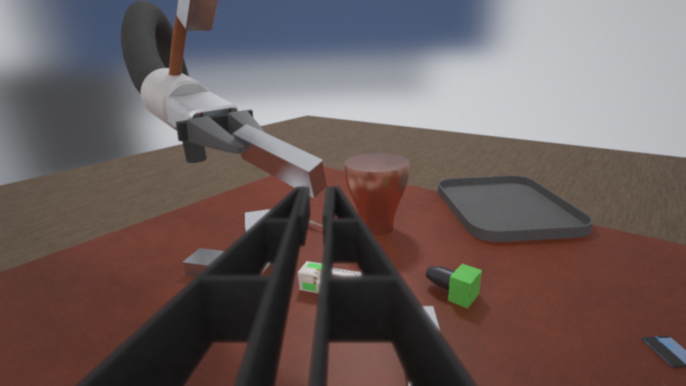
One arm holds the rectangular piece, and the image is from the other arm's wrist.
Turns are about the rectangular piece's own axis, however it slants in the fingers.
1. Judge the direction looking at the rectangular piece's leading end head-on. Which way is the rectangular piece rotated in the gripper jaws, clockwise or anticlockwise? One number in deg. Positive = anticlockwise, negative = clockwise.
20

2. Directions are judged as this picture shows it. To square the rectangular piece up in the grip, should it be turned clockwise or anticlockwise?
clockwise

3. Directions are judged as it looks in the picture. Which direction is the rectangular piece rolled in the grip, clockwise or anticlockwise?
anticlockwise

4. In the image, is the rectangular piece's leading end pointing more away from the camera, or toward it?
toward
